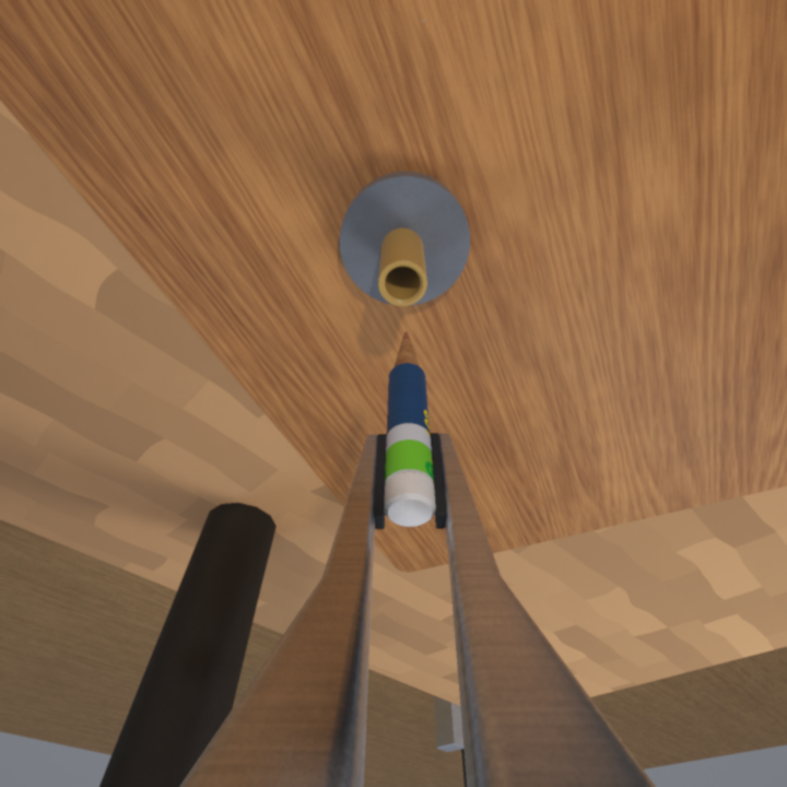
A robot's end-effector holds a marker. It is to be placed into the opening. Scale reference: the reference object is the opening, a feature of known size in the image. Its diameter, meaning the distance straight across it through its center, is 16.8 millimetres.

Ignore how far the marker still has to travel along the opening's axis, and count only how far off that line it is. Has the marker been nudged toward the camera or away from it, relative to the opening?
Away from it
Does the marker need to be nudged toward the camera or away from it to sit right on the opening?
Toward it
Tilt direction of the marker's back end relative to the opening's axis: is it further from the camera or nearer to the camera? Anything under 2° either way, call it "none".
none
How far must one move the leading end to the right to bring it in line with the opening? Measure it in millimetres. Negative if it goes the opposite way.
-1.2
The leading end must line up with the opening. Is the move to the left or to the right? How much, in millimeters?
1.2 mm left
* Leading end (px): (406, 333)
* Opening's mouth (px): (402, 284)
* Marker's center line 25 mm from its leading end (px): (406, 368)
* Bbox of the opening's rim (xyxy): [384, 267, 420, 300]
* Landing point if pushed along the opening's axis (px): (405, 294)
